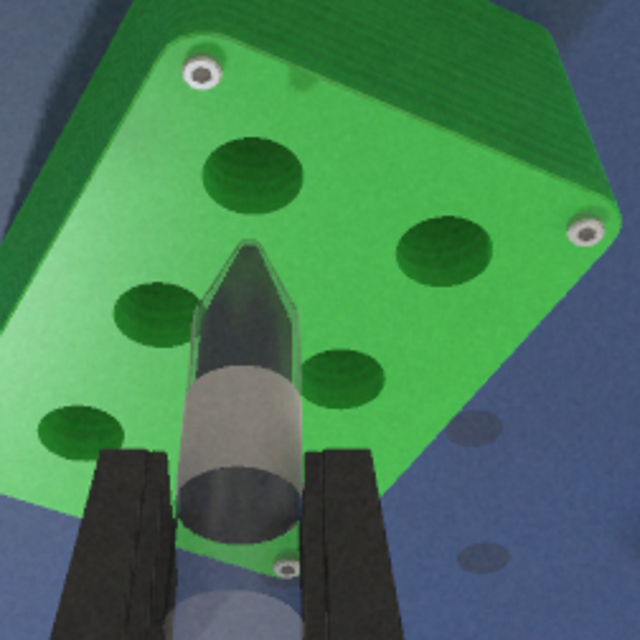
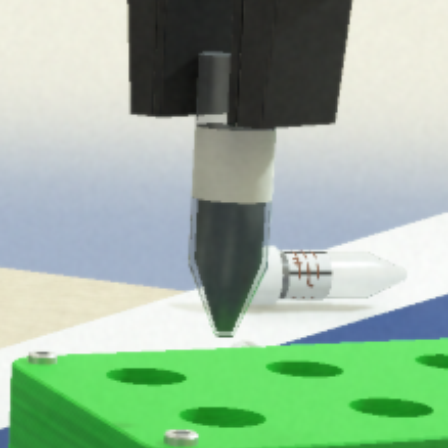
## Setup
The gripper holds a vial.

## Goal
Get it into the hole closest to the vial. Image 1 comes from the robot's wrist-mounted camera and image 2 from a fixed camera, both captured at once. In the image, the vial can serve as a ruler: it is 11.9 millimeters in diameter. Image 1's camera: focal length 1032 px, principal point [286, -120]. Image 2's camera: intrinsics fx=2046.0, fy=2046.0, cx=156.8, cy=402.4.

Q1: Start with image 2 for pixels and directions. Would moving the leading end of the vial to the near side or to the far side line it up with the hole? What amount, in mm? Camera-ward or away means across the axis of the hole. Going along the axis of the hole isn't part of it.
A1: Far side, 0.6 mm
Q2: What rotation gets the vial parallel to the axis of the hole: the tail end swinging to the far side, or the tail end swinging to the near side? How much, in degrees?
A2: 0°
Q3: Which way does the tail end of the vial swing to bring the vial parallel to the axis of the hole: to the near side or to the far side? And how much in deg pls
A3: 0°
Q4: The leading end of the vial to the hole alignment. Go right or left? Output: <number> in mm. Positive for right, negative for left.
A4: +0.4
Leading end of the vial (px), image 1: [249, 247]
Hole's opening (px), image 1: [252, 176]
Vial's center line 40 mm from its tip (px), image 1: [234, 610]
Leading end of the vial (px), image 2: [223, 335]
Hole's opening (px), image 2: [222, 417]
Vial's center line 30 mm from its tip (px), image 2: [235, 135]
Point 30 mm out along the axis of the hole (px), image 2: [233, 220]
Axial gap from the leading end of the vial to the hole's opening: 12.6 mm
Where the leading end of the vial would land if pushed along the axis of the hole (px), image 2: [219, 417]
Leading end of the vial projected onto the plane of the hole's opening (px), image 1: [252, 172]
